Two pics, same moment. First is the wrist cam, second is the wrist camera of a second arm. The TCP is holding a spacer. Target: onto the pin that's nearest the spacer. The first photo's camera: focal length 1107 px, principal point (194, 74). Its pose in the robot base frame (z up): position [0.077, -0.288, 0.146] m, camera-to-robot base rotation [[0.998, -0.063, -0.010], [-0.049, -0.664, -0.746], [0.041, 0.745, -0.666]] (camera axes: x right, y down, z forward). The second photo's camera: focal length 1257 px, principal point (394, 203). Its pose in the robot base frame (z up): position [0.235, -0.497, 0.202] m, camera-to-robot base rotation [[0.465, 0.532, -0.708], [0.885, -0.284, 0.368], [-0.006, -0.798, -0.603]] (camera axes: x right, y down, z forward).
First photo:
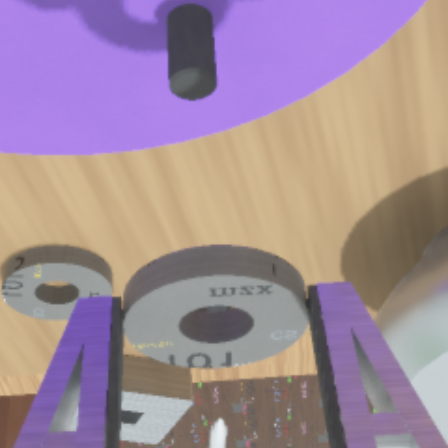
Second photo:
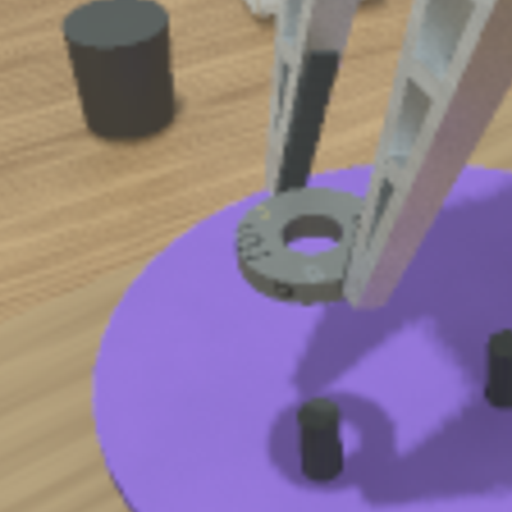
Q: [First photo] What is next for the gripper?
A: Move the spacer 1.5 mm left. Then push it straight on.
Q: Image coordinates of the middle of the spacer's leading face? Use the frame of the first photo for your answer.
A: (214, 293)
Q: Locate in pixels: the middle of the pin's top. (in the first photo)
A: (193, 86)
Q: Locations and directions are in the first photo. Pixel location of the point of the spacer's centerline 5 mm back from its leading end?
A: (216, 324)
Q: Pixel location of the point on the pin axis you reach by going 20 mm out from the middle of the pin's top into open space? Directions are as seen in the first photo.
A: (198, 181)
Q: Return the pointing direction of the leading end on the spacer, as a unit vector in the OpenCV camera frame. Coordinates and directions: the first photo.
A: [-0.04, -0.74, 0.67]
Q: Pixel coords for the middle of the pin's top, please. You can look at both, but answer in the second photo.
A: (318, 411)
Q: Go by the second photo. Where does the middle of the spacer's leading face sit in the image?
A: (313, 255)
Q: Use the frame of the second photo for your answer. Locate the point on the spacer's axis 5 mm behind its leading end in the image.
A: (311, 233)
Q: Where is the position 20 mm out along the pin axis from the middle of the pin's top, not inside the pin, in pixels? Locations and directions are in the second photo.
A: (314, 337)
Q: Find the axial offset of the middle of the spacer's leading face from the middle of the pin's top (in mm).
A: 40.7
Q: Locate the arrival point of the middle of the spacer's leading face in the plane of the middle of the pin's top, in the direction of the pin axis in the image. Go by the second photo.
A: (322, 416)
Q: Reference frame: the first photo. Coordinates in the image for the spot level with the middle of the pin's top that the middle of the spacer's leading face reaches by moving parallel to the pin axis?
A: (201, 85)
